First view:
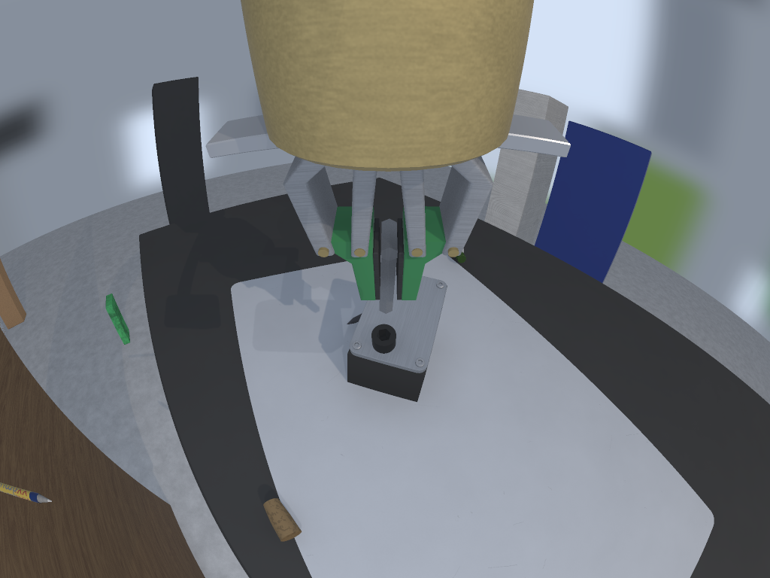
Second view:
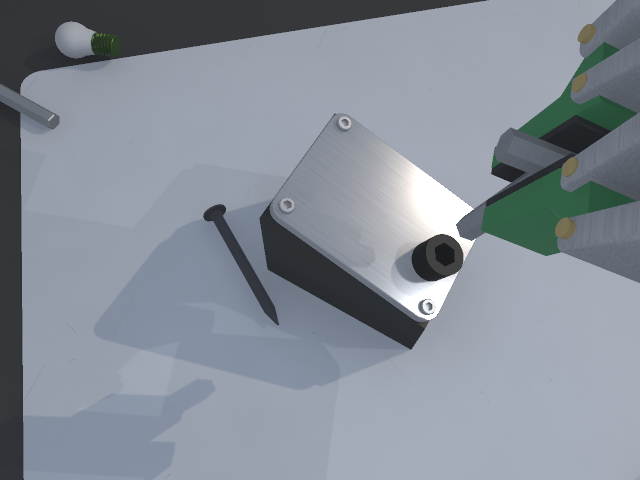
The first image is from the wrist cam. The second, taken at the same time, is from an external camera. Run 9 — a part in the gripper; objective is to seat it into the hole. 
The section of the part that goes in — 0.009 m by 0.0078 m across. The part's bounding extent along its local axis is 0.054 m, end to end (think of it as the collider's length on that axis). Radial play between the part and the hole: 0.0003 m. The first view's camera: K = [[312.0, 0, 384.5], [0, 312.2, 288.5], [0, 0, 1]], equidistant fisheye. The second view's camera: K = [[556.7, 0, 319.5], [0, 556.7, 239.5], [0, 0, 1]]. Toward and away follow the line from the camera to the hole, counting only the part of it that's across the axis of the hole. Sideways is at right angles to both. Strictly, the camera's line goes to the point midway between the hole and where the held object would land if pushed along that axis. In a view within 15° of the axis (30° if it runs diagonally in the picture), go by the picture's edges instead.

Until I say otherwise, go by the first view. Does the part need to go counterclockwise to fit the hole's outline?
No
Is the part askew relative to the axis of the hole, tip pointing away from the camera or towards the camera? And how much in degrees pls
Towards, 3°
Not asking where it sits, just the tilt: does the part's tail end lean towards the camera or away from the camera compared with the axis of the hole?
Away
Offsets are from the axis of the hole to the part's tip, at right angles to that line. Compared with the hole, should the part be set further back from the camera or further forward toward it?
Further forward
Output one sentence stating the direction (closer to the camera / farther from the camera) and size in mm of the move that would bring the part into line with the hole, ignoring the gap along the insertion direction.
Move it 5.6 mm closer to the camera.
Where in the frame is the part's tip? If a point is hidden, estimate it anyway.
(385, 308)
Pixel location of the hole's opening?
(383, 334)
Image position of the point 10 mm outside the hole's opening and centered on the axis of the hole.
(383, 327)
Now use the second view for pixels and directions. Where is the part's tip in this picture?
(466, 229)
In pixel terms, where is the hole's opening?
(444, 254)
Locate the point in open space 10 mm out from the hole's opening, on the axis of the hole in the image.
(458, 248)
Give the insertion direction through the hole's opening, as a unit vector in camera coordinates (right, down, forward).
[-0.31, 0.26, 0.92]
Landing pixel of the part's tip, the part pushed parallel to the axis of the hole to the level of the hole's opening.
(432, 246)
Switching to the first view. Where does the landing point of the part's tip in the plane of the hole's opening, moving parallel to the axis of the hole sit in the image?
(386, 327)
